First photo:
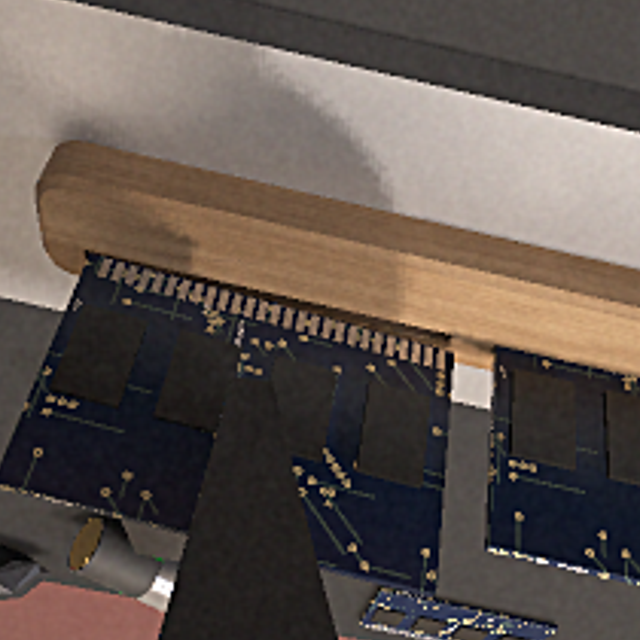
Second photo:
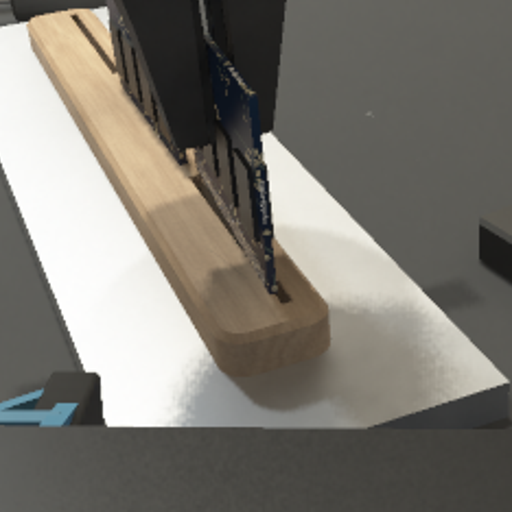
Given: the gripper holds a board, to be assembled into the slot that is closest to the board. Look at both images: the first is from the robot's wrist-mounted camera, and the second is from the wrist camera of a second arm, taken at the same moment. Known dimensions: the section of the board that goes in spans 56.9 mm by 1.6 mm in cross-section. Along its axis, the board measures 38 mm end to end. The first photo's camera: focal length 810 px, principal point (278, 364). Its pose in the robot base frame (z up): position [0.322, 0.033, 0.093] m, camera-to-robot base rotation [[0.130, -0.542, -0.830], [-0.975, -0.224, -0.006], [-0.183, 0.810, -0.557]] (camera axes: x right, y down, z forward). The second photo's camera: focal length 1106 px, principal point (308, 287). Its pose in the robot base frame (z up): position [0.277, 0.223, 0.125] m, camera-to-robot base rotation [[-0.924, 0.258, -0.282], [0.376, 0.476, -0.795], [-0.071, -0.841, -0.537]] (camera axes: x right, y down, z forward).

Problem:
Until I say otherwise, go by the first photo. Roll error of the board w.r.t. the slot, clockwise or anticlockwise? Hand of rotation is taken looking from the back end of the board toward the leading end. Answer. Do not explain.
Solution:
clockwise
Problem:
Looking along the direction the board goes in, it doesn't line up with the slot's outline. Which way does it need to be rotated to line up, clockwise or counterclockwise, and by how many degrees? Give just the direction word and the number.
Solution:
counterclockwise 4
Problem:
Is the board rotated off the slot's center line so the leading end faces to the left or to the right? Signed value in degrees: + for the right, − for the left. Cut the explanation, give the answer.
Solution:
0
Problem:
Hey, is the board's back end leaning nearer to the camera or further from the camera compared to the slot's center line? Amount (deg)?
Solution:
0 deg
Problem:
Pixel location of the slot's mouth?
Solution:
(267, 297)
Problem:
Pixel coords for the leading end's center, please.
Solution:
(274, 305)
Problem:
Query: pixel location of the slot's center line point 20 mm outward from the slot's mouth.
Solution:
(239, 407)
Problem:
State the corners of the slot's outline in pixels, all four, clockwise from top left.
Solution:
(86, 251), (449, 335), (445, 342), (87, 259)
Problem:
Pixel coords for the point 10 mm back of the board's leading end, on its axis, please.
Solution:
(261, 358)
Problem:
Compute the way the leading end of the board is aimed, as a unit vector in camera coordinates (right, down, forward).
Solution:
[0.18, -0.81, 0.56]
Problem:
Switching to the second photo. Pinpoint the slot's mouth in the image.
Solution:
(235, 232)
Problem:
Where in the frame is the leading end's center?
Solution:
(232, 224)
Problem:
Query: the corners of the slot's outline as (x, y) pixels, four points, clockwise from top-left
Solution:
(189, 177), (198, 175), (291, 299), (281, 302)
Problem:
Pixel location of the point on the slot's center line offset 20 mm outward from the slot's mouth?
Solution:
(224, 141)
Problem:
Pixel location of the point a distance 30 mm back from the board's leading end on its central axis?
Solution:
(215, 83)
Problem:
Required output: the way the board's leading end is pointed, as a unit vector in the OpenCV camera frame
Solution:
[0.07, 0.84, 0.54]
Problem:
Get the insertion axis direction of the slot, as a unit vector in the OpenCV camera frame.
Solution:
[0.07, 0.84, 0.54]
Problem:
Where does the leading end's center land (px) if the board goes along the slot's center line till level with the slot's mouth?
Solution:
(233, 229)
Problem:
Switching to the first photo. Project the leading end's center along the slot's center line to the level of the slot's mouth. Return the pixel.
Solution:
(275, 299)
